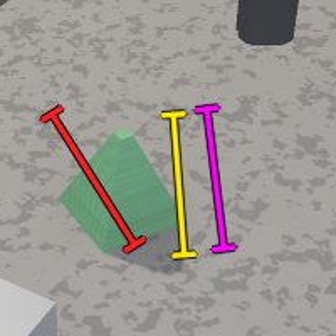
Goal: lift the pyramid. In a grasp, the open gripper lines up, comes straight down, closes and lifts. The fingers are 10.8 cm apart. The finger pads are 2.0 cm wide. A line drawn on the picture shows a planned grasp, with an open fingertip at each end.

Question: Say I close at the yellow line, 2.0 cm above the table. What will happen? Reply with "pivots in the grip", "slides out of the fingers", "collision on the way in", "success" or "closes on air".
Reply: slides out of the fingers
